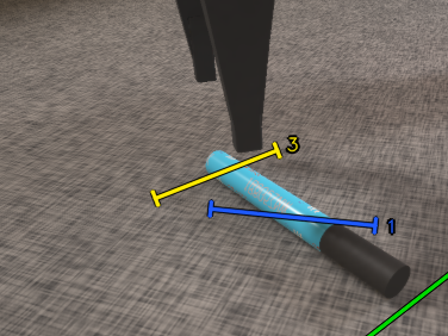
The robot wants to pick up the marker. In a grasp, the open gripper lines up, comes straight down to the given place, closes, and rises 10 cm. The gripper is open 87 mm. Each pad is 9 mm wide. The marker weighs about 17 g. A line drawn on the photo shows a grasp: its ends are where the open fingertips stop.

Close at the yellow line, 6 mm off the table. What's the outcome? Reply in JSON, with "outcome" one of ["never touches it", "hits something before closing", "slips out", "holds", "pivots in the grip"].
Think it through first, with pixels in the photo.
Open fingertips: (155, 198) and (277, 150)
Way in: clear.
The fingers overlap it by 10 mm from their tips.
Width at the pads: 15 mm
Once gripped, the pads press on it head-on.
Weight: about 17 g
Center of mass: (291, 212), 63 mm horizontally from the middle of where it's gripped
The pads can hold that.
Answer: {"outcome": "holds"}
